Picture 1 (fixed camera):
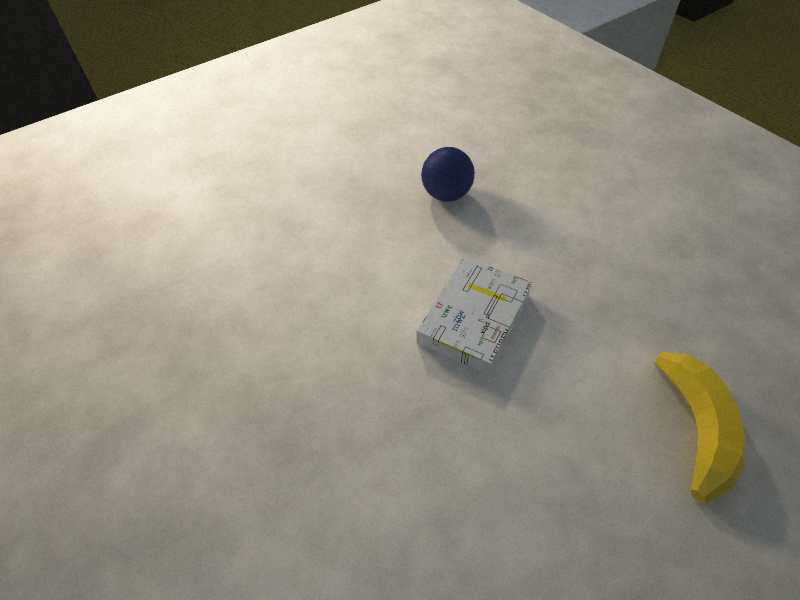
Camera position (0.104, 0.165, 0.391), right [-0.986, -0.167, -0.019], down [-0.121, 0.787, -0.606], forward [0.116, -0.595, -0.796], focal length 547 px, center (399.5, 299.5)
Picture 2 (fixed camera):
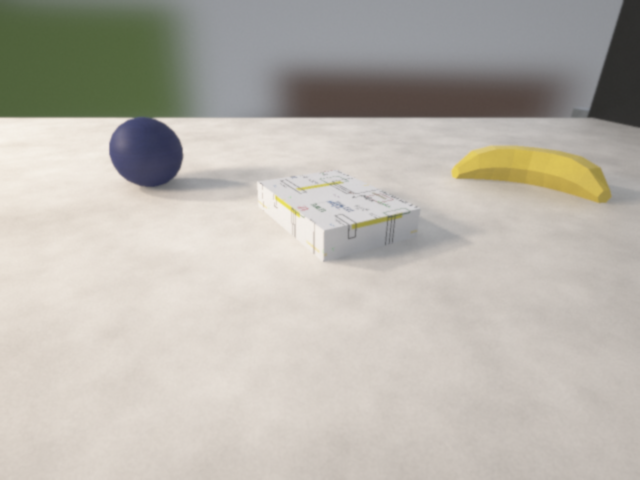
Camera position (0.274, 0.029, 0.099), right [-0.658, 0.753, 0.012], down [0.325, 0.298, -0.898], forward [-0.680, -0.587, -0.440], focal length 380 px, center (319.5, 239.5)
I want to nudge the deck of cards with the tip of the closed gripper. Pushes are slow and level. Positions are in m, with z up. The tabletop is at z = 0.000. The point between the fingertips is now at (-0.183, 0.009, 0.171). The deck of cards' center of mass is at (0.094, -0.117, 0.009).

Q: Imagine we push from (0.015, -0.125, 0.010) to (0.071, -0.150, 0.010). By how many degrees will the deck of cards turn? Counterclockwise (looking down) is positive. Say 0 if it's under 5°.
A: 25
